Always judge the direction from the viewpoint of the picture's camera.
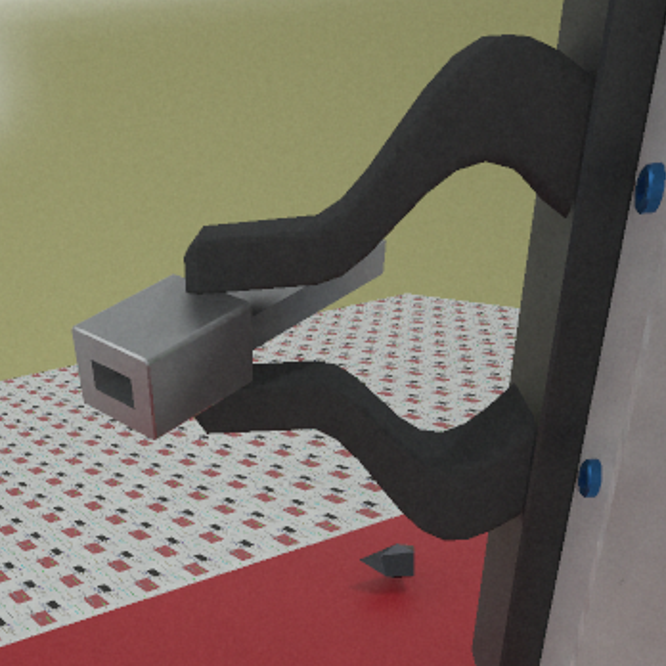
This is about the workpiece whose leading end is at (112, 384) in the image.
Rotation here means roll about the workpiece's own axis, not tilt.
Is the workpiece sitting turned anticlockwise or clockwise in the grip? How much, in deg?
9° clockwise
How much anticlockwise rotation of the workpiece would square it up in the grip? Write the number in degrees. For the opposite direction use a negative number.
9
